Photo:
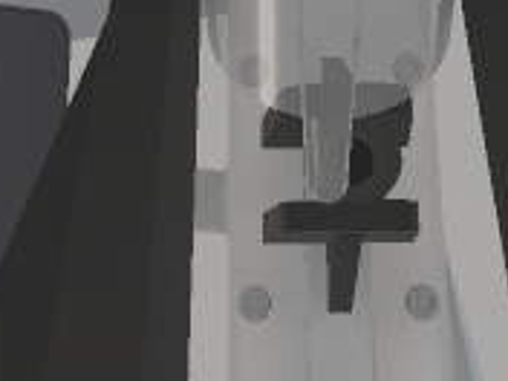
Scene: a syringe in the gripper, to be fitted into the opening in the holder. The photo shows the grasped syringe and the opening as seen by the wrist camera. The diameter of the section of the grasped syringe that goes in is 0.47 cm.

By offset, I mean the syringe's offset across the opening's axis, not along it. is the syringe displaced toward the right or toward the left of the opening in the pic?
toward the left

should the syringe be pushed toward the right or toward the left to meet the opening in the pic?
toward the right

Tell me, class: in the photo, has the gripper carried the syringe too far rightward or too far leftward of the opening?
It has carried it too far leftward.

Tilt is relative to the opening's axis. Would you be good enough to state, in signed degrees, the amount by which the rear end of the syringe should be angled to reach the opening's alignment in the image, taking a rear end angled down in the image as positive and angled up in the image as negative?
+31.2°

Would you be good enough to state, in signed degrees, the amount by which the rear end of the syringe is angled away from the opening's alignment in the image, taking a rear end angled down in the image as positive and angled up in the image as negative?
-31.2°

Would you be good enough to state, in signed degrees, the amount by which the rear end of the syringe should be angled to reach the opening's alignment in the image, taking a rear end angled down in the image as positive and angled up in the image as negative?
+31.2°

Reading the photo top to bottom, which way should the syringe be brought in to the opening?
Toward the top

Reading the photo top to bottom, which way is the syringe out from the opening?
Toward the bottom
